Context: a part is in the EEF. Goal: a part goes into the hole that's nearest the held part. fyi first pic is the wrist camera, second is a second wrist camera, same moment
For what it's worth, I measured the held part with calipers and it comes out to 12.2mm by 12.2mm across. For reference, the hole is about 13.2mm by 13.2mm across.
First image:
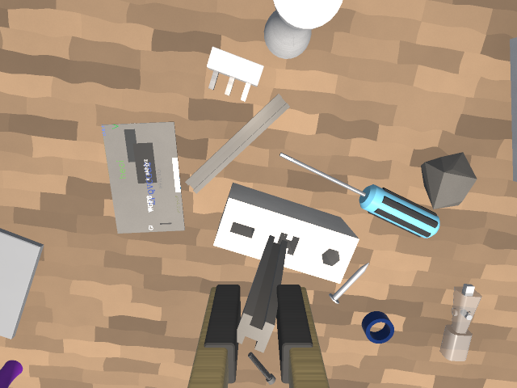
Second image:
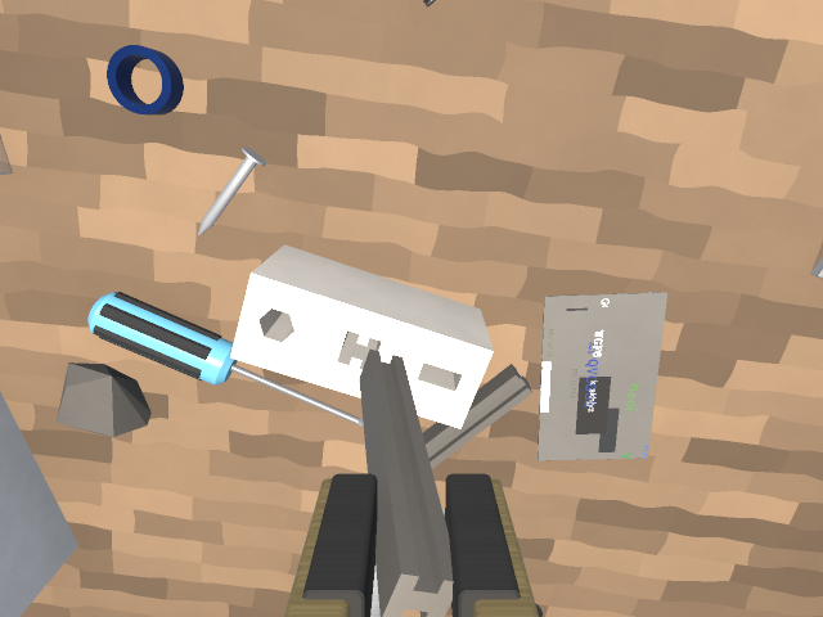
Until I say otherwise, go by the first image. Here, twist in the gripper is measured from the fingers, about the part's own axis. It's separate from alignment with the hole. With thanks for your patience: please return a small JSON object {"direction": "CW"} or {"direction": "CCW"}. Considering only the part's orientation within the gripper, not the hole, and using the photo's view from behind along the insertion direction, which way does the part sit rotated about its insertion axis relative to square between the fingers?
{"direction": "CW"}
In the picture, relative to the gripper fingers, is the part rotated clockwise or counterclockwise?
It's rotated clockwise.
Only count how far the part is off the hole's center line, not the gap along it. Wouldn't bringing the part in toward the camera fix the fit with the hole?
No
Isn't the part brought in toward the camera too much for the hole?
Yes
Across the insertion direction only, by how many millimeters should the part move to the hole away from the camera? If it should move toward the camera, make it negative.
+4.0 mm
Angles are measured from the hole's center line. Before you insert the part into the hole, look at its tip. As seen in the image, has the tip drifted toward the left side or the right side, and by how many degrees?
The right side, 8 degrees
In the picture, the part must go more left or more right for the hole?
More right
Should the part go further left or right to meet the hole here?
right
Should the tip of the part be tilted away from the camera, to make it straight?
No
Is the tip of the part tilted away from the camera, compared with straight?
Yes
